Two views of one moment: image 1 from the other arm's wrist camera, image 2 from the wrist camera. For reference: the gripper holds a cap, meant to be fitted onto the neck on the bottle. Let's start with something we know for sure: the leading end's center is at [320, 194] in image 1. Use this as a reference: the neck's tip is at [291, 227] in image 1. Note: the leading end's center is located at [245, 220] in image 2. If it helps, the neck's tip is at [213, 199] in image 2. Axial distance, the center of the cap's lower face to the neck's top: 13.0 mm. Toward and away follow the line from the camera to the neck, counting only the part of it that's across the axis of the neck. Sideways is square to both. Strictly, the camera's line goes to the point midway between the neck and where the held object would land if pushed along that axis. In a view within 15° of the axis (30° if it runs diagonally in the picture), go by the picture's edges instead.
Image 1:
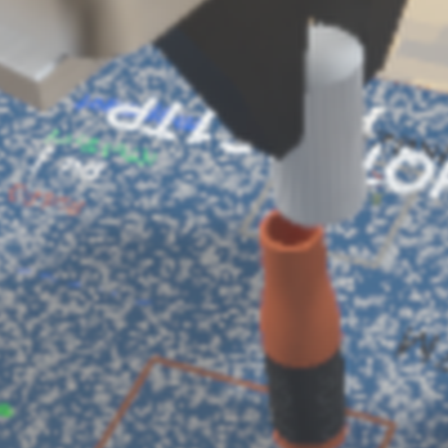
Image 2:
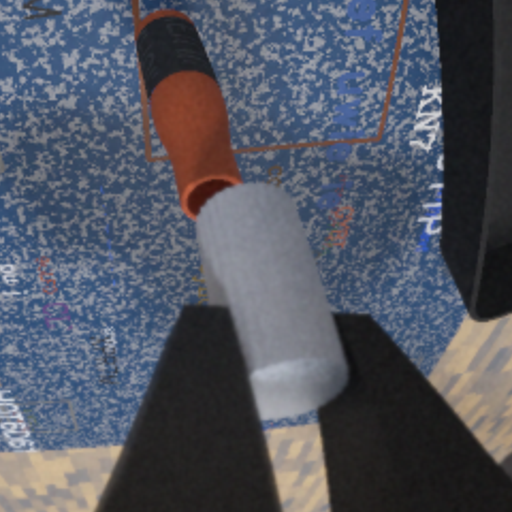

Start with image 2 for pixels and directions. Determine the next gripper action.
Shift the cap 4.5 mm to the left and 6.7 mm further from the camera. Then push it straight on.
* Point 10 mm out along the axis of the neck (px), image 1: [288, 188]
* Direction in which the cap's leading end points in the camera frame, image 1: [0.07, 0.65, 0.75]
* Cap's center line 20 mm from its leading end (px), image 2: [272, 323]
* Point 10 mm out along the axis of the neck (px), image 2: [223, 240]
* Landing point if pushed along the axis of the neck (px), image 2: [229, 167]
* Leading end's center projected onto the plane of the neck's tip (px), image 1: [324, 246]

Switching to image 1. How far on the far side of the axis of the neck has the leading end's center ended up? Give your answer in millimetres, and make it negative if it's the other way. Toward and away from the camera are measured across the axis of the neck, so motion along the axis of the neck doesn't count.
-5.7
